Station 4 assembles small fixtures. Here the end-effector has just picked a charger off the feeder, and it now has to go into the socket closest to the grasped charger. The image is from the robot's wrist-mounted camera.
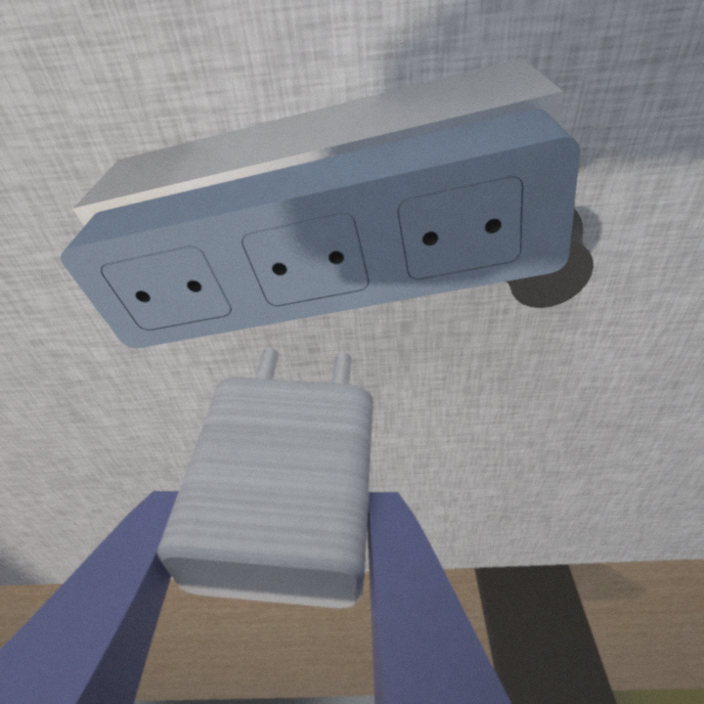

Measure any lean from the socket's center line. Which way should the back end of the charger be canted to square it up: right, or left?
It should be canted right.
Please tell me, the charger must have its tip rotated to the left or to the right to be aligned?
To the left.
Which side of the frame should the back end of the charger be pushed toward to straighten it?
Right
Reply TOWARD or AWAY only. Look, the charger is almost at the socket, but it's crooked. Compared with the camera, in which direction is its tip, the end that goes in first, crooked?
TOWARD
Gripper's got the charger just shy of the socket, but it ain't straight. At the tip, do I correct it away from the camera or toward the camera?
Away
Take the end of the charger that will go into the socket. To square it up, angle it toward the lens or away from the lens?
Away from the lens
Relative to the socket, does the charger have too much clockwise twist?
Yes.
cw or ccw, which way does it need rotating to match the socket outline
ccw
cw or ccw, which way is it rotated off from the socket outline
cw
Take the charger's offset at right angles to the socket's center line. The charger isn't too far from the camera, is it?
Yes, it is.
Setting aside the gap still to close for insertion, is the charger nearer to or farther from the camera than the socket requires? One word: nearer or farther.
farther
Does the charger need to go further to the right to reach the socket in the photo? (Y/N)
N
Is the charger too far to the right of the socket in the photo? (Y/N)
Y
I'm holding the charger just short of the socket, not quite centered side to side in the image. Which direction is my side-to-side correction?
Leftward.
